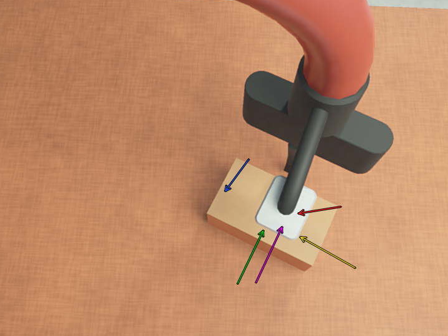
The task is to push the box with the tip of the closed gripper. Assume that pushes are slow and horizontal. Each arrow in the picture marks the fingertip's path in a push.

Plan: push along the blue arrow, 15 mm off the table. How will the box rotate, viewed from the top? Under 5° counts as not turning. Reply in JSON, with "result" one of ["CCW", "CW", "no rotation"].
{"result": "CCW"}
